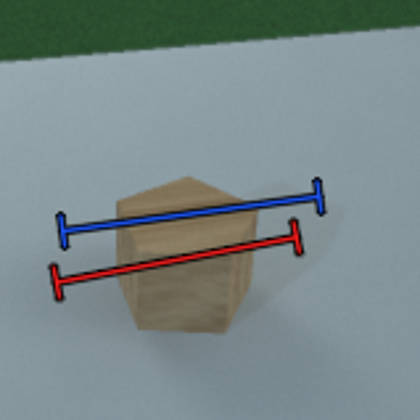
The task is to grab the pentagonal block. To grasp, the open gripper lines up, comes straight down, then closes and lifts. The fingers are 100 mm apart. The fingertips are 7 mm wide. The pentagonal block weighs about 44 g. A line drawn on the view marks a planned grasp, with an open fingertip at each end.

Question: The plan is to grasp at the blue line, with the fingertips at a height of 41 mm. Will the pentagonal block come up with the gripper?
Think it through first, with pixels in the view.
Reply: Open fingertips: (62, 231) and (319, 196)
Way in: clear.
Between the pads: nothing. They close 4 mm short of it.
Answer: No
